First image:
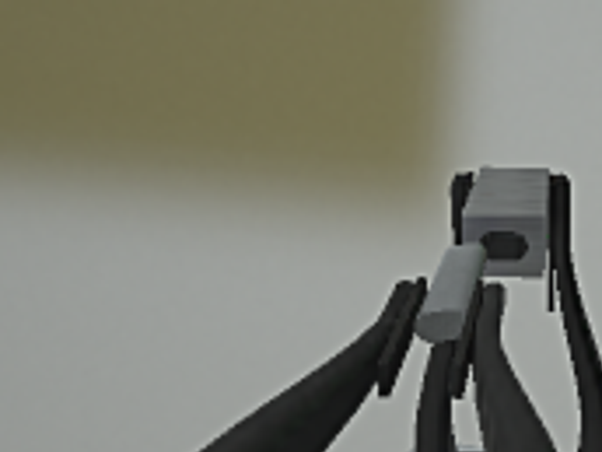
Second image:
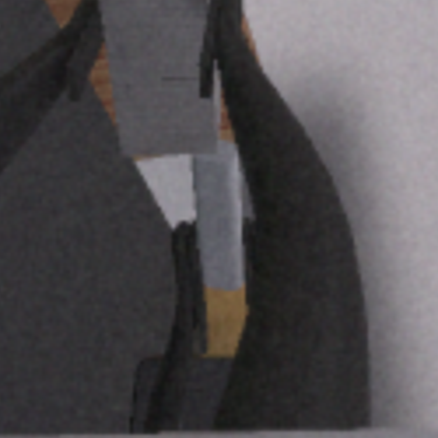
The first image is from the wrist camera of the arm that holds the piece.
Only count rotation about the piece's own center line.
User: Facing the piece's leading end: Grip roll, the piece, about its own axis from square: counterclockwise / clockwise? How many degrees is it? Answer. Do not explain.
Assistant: Clockwise, 10°
